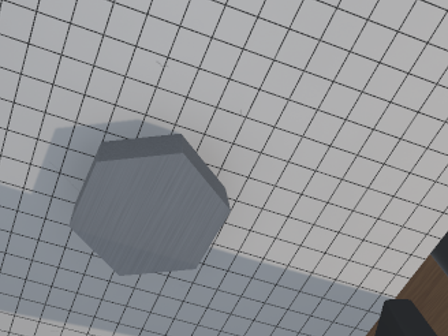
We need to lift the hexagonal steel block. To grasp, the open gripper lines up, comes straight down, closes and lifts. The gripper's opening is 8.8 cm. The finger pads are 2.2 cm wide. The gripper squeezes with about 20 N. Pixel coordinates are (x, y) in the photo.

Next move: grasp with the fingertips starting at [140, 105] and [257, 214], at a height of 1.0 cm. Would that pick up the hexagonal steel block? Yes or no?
No
